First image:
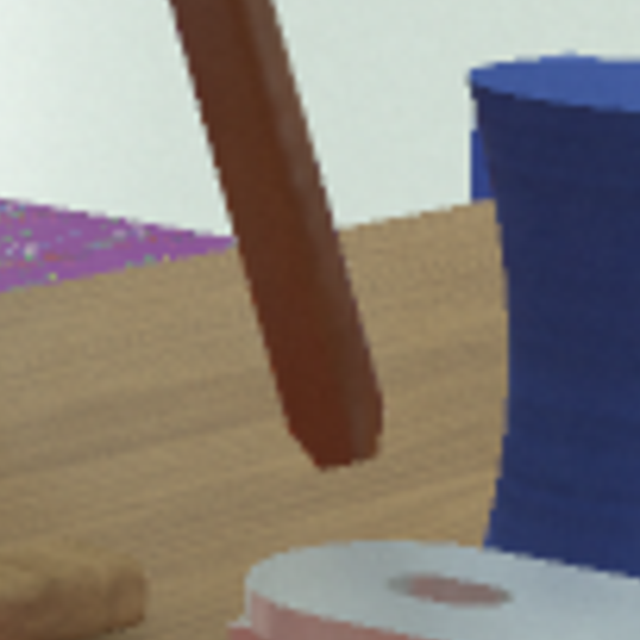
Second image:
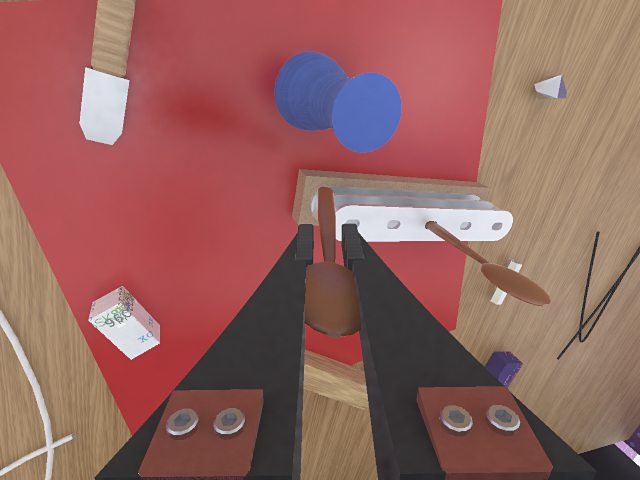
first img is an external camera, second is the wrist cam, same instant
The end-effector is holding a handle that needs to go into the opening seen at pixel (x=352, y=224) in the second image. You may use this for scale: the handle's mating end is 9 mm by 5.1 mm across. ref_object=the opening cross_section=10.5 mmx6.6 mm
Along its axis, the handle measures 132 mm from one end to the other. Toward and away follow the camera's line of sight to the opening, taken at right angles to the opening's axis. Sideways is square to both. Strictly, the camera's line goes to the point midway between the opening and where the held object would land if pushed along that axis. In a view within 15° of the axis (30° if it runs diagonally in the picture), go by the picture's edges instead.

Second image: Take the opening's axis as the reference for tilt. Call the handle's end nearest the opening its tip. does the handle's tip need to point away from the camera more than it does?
no
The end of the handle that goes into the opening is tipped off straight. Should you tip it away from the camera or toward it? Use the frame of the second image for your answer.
toward
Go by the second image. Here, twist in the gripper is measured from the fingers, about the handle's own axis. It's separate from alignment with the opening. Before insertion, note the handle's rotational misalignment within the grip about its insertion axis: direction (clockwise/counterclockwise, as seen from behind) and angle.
Clockwise, 9.5°
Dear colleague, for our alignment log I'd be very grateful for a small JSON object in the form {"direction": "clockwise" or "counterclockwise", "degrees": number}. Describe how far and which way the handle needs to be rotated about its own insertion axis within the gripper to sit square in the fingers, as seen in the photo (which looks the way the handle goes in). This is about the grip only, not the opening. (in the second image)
{"direction": "counterclockwise", "degrees": 9.5}
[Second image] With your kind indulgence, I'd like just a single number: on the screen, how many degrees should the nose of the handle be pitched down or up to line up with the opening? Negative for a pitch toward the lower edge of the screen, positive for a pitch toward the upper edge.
-12.6°
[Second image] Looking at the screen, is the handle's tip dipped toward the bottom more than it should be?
No
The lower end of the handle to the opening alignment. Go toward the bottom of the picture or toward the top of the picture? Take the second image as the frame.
Down
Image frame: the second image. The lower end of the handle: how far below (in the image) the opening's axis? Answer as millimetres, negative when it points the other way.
-3.9
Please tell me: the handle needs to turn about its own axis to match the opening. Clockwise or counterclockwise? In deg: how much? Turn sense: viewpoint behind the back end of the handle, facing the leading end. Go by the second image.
Clockwise, 0.9°
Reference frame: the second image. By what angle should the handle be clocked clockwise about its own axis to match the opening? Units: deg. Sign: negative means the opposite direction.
0.9
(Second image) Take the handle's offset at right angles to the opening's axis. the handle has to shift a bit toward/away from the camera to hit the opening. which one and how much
away, 32.9 mm
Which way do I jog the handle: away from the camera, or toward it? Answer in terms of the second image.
away
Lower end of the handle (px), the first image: (349, 464)
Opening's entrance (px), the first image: (448, 590)
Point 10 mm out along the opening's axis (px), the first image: (453, 462)
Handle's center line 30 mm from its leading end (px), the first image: (252, 114)
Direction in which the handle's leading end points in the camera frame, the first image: [0.25, 0.96, 0.14]
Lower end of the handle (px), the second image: (325, 189)
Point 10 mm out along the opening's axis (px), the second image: (359, 230)
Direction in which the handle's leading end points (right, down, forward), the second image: [-0.01, -0.43, 0.90]
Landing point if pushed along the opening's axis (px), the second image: (324, 188)
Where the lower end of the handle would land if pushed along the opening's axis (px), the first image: (348, 485)
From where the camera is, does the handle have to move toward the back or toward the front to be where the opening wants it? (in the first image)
front
